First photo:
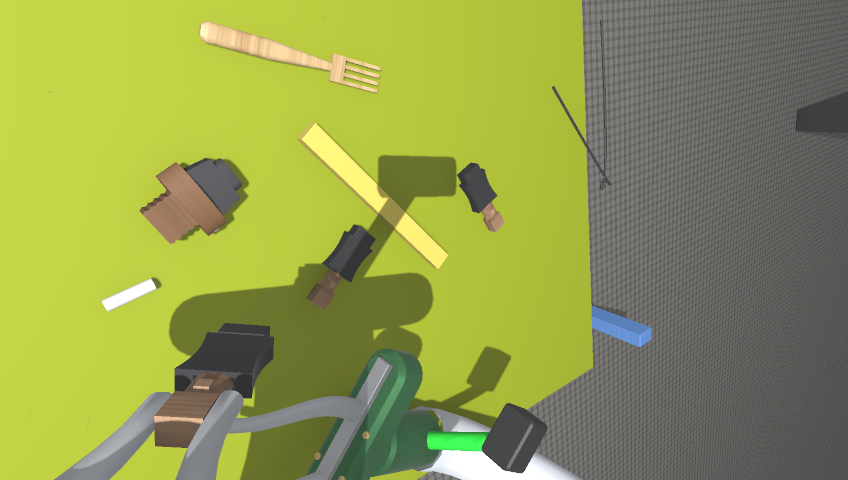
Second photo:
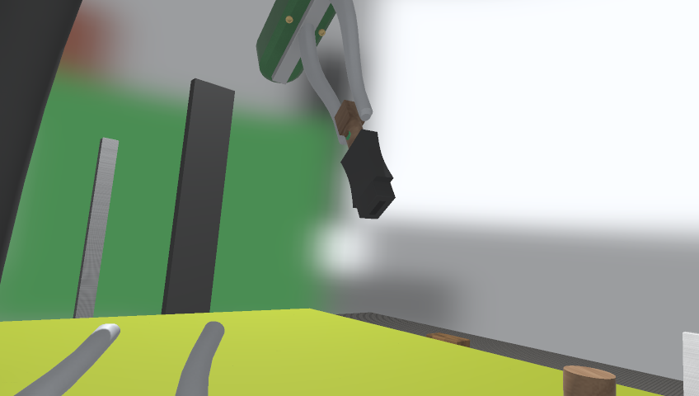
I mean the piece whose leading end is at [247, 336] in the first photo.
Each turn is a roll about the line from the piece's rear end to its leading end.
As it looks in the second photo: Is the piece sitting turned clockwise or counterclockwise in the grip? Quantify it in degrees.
5.5° counterclockwise
